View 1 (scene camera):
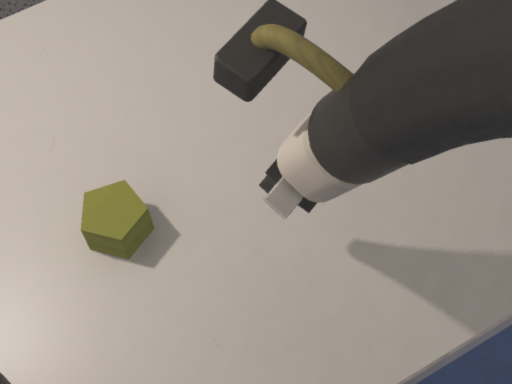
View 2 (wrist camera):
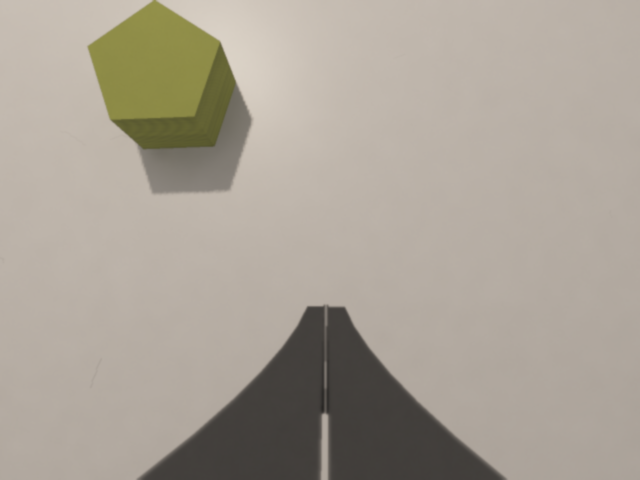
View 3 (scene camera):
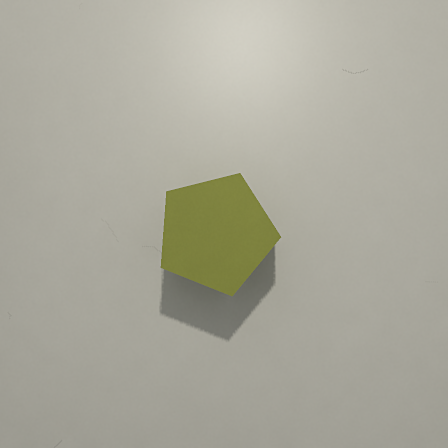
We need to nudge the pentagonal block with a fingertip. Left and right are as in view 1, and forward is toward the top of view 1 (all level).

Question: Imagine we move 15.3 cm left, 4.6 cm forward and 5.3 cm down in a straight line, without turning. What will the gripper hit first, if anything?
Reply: The pentagonal block
